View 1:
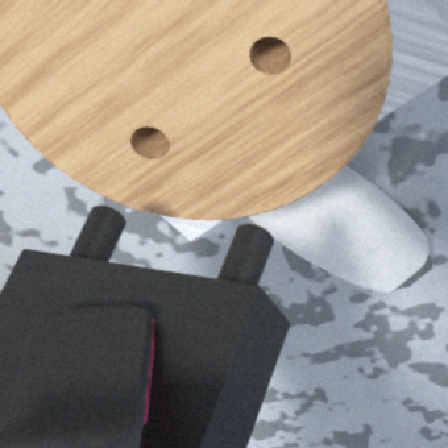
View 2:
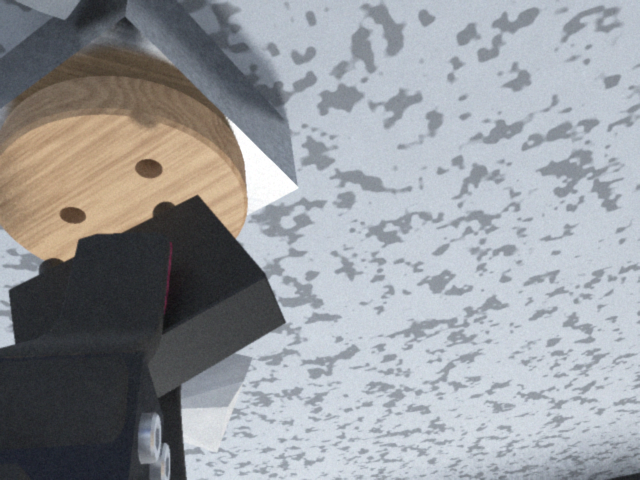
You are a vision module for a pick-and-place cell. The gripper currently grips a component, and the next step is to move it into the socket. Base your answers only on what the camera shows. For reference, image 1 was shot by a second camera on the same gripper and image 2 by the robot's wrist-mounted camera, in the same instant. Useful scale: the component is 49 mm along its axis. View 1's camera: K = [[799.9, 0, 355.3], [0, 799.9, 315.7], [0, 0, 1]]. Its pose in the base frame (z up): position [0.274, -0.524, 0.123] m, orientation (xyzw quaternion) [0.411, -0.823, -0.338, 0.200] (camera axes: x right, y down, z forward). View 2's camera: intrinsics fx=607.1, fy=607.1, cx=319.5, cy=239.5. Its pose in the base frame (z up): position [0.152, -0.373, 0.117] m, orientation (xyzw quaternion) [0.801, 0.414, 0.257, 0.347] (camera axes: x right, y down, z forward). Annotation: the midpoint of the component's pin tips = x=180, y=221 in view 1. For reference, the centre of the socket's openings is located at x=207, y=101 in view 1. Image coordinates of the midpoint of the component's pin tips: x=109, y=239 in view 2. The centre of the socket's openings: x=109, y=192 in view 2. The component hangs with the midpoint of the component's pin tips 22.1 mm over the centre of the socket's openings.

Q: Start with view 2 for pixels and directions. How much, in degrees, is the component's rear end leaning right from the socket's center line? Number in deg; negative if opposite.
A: +13

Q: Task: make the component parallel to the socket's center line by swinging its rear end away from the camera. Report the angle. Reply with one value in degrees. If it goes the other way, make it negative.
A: +27

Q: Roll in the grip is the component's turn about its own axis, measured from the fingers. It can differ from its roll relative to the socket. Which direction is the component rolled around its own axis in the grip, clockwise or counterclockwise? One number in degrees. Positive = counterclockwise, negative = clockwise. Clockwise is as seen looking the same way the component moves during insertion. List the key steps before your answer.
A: Across its leading end, its midline runs from x=40, y=274 to x=175, y=206
Square in the fingers, that would run from x=34, y=263 to x=179, y=217
So it's rolled about 11° counterclockwise
Answer: +11

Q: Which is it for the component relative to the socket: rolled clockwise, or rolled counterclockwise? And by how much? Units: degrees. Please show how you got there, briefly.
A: Across its leading end, its midline runs from x=40, y=274 to x=175, y=206
Matched to the socket, that would run from x=59, y=292 to x=160, y=187
So it's rolled about 21° clockwise
Answer: clockwise, 21 degrees

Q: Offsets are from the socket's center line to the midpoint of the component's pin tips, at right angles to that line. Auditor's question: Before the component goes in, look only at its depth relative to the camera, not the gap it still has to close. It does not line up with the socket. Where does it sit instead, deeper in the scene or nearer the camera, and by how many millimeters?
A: Nearer the camera, 8.1 mm

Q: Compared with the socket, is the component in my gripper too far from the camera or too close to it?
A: It's too close to the camera.
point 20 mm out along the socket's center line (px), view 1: x=197, y=173
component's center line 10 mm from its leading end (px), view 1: x=156, y=278
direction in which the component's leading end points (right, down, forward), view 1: [0.29, -0.89, 0.35]
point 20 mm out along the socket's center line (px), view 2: x=101, y=253
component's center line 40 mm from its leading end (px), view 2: x=153, y=335
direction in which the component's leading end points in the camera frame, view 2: [-0.46, -0.41, 0.78]
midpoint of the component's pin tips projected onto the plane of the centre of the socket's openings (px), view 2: x=118, y=171
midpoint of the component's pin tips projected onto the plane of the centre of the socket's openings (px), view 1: x=193, y=140
